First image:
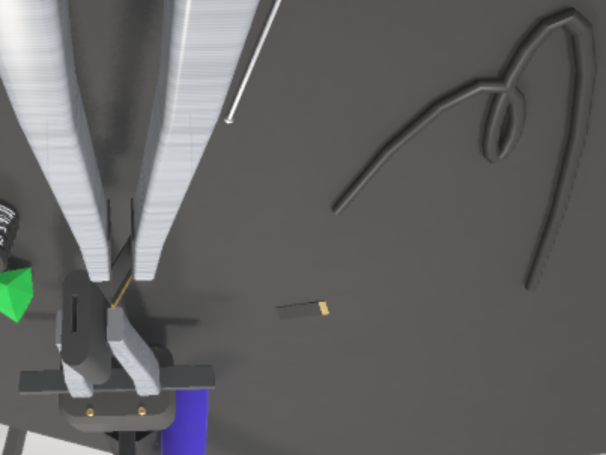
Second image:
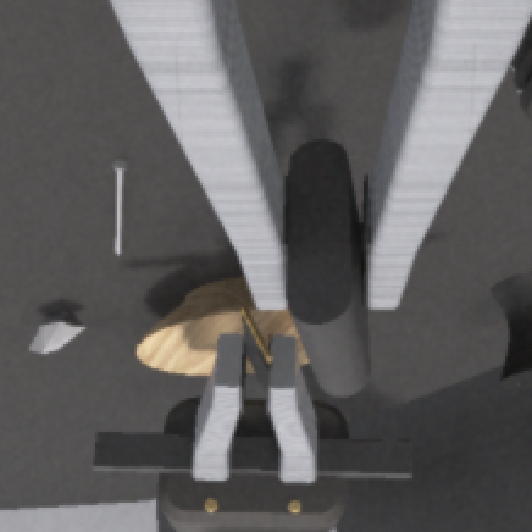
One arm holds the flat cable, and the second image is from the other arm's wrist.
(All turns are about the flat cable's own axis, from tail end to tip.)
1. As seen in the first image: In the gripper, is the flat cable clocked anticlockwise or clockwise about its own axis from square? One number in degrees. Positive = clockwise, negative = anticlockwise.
28
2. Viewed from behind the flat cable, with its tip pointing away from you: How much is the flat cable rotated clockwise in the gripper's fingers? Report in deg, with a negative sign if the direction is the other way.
28
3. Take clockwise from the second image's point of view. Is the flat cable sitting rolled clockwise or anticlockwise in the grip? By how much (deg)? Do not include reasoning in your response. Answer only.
Anticlockwise, 28 deg
